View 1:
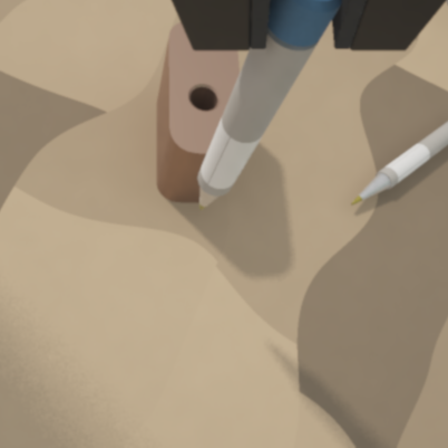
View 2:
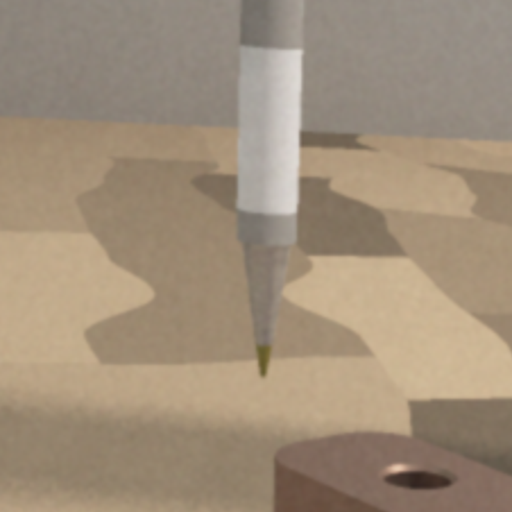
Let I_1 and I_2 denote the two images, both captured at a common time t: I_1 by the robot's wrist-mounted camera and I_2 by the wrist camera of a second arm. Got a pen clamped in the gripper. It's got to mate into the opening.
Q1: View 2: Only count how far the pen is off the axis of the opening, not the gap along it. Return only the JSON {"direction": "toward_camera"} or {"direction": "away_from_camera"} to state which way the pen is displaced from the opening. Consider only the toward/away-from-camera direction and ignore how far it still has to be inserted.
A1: {"direction": "away_from_camera"}

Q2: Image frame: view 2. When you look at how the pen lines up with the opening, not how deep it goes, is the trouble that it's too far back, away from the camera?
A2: Yes

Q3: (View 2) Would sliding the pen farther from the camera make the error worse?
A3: Yes

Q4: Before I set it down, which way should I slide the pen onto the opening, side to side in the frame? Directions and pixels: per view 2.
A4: Right

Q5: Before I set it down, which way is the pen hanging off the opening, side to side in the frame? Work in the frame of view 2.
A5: Left

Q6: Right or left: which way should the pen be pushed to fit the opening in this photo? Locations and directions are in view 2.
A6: It should be pushed to the right.
